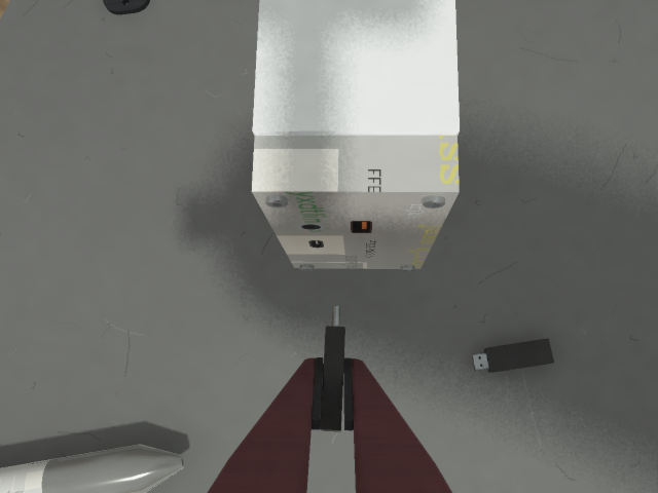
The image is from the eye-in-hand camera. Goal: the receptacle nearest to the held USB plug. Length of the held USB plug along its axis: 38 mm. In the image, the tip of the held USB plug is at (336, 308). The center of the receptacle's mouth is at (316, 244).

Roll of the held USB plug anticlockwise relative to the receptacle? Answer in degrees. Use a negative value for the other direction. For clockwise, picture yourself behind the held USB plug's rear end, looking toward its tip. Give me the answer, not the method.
-2.6
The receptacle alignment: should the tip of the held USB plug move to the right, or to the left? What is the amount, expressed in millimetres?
Left, 7.0 mm
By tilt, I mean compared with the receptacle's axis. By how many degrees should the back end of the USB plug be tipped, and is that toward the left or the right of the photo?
1.8°, toward the right.
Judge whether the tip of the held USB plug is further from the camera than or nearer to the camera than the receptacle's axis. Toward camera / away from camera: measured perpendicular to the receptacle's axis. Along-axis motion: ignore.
Nearer
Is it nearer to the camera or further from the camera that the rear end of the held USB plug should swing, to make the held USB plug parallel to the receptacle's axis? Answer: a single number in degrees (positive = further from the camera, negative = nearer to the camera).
5.9
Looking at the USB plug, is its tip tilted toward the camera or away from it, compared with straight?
away
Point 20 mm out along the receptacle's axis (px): (314, 303)
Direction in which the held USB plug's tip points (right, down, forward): [0.05, -0.94, 0.33]
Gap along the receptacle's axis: 21.8 mm
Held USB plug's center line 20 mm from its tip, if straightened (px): (335, 371)
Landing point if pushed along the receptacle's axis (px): (337, 242)
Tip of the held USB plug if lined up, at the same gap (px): (314, 308)
